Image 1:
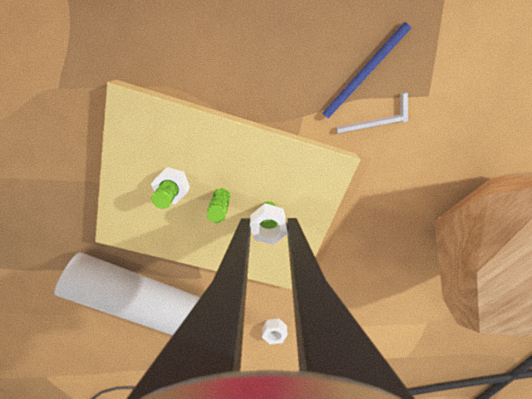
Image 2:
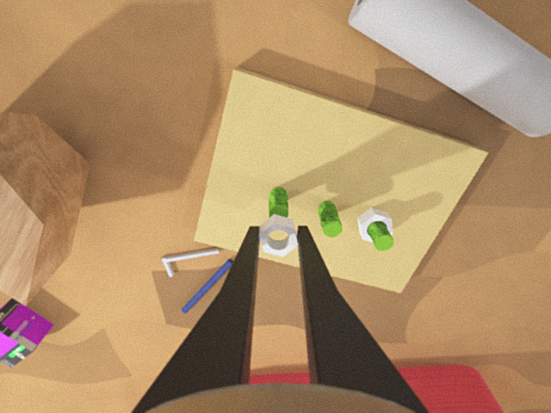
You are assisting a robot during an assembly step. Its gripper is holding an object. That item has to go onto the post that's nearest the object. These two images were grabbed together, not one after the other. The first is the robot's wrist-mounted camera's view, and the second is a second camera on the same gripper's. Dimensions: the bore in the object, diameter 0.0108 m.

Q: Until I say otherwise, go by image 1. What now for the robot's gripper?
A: Move the object 7.2 mm farther from the camera. Then slide it straight on.
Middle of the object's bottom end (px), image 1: (268,219)
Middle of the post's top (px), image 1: (268,229)
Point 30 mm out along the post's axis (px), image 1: (269,266)
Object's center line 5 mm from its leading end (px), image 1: (268,225)
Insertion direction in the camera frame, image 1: [0.01, -0.45, 0.89]
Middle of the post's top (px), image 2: (278,214)
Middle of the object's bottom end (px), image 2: (278,230)
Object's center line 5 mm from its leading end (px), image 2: (278,236)
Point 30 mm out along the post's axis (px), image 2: (278,250)
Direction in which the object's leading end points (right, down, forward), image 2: [0.00, -0.45, 0.89]
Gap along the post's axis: 2.8 mm
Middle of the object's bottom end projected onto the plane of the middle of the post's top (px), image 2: (278,227)
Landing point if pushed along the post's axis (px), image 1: (268,216)
